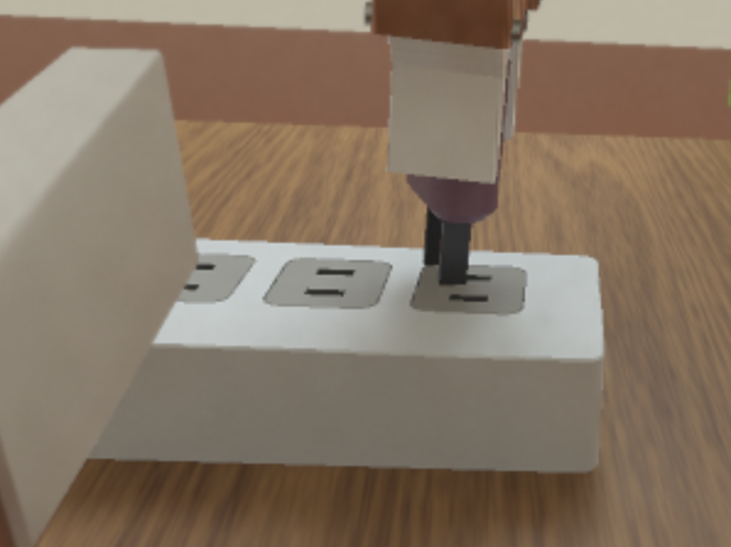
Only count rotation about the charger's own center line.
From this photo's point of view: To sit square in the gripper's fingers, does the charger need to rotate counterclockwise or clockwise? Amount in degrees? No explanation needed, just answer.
clockwise, 24.3 deg

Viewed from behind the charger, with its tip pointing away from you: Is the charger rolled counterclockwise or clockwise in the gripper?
counterclockwise

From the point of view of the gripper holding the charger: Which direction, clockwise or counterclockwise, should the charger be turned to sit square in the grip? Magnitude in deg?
clockwise, 24.3 deg

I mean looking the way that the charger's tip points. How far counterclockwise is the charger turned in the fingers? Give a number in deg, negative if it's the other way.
24.3
